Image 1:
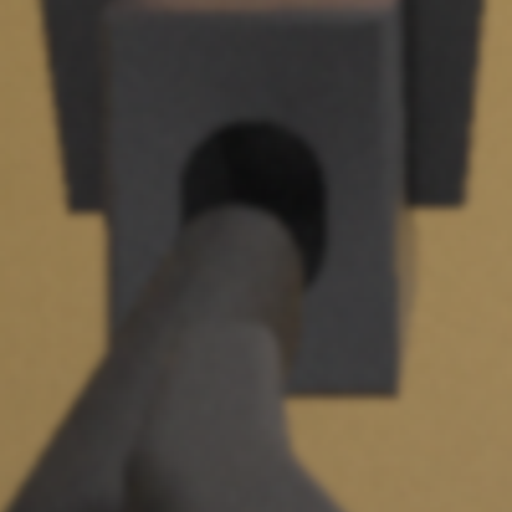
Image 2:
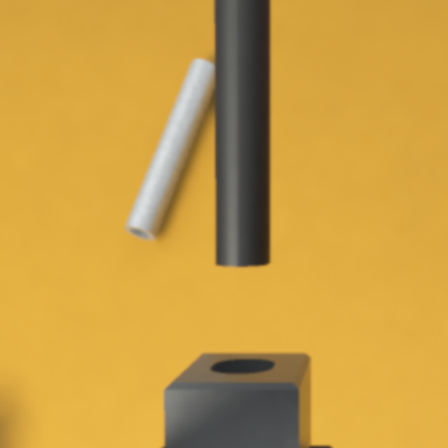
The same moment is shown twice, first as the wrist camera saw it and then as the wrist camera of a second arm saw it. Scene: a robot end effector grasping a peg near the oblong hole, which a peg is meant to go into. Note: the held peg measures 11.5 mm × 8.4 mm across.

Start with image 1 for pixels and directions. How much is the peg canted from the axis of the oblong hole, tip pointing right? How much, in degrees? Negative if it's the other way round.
1
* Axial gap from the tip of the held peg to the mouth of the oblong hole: 16.5 mm
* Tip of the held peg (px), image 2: (243, 263)
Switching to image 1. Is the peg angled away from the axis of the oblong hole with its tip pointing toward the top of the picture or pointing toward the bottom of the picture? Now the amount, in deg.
1° down
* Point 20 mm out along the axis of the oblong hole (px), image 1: (226, 279)
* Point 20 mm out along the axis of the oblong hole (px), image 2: (242, 242)
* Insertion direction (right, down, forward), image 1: [0.00, 0.02, 1.00]
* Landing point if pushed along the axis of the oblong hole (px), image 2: (244, 363)
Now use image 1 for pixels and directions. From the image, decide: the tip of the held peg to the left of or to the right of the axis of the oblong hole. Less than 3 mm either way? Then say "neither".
neither
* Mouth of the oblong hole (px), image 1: (253, 216)
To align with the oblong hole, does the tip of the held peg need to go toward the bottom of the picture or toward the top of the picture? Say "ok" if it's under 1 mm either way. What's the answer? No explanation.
Up
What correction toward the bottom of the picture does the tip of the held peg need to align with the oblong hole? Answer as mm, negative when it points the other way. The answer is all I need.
-2.0
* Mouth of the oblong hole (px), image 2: (243, 365)
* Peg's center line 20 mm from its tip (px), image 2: (243, 139)
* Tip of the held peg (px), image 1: (234, 299)
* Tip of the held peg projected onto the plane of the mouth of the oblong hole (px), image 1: (255, 246)
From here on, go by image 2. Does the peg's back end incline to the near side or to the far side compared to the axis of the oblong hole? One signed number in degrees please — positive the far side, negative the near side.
-1
